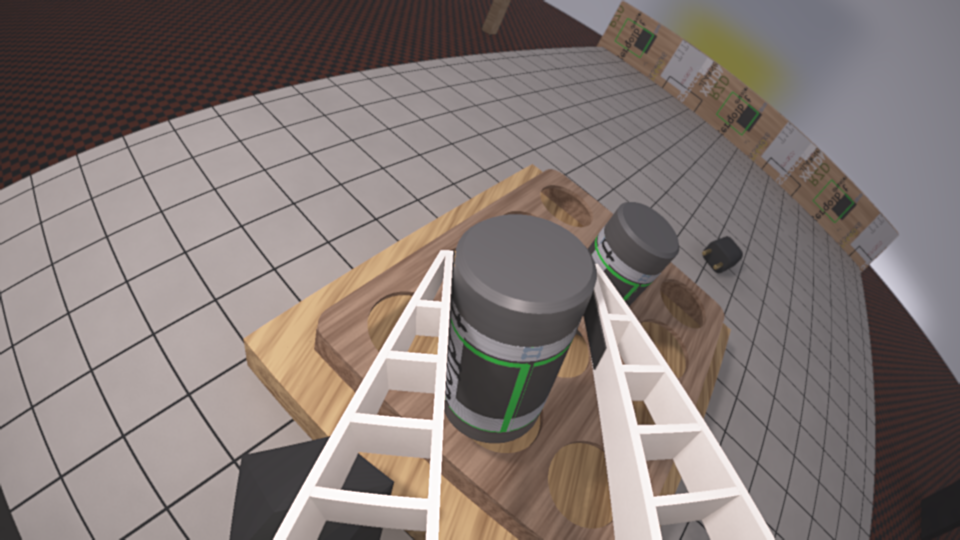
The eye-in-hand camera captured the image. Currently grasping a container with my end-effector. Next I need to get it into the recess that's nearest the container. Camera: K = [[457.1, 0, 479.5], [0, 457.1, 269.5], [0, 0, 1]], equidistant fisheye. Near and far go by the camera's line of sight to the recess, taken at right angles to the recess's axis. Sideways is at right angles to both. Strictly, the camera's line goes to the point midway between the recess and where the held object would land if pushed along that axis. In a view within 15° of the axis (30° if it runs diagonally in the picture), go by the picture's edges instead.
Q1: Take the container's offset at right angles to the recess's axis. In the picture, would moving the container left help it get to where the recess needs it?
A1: No
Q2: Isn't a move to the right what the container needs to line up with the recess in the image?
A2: Yes
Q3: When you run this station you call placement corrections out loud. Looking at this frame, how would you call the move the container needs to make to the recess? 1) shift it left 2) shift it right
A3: 2
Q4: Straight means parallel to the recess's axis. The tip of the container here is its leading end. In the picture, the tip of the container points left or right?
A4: right
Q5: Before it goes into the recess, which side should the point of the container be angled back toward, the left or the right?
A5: It should be angled back toward the left.
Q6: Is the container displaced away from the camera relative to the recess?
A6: No
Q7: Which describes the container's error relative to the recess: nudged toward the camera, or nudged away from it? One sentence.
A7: It's nudged toward the camera.
